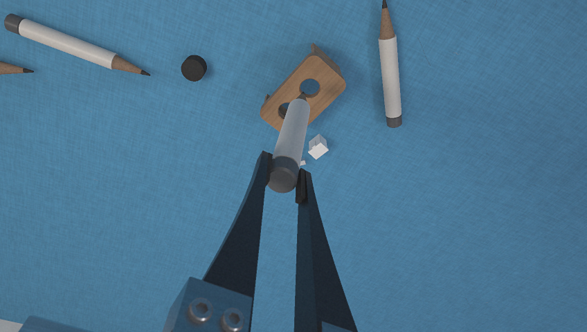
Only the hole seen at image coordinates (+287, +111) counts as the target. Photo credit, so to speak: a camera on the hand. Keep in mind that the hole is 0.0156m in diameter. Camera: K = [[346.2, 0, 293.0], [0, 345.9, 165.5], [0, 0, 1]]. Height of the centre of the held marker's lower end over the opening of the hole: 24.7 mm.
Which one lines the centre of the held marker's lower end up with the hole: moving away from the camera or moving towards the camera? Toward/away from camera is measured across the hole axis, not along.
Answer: away

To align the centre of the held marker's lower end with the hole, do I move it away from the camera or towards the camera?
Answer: away

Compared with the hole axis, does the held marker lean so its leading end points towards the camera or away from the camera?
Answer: away

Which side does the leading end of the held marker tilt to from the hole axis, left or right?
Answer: right

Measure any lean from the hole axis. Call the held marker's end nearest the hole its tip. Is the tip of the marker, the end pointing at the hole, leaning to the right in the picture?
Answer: Yes

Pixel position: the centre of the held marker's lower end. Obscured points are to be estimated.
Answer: (303, 92)

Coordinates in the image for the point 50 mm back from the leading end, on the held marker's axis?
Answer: (295, 123)

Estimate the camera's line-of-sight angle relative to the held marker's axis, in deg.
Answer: 21°

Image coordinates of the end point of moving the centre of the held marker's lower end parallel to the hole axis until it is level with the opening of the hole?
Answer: (303, 79)

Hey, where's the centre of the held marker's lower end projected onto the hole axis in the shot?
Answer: (287, 126)

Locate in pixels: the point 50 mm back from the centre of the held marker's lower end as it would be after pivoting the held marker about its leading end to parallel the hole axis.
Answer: (304, 126)
